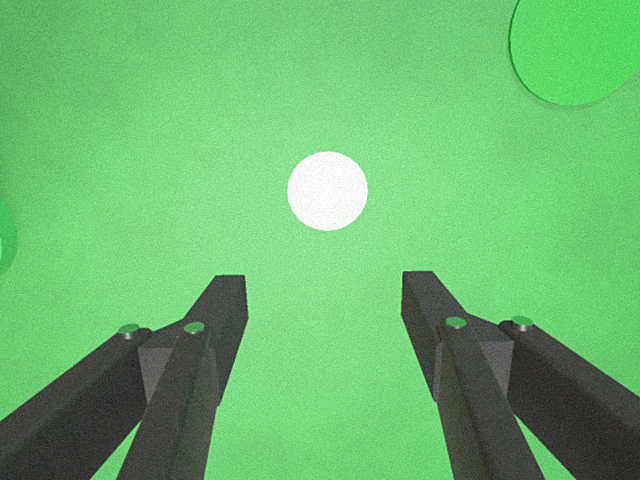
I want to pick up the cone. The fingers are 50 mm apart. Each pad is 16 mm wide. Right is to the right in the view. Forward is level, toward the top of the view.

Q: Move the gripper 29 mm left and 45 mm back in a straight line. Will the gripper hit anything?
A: No
